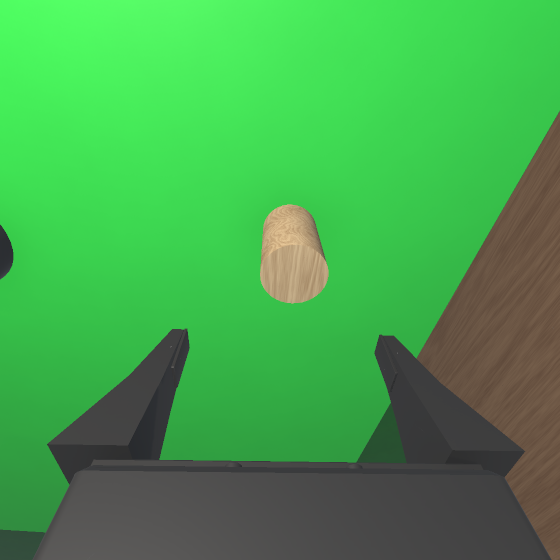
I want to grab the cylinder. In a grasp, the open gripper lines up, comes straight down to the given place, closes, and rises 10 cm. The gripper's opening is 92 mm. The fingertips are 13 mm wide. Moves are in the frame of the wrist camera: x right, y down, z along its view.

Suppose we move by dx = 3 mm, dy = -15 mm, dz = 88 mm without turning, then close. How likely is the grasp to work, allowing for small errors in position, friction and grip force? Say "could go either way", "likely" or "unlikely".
unlikely
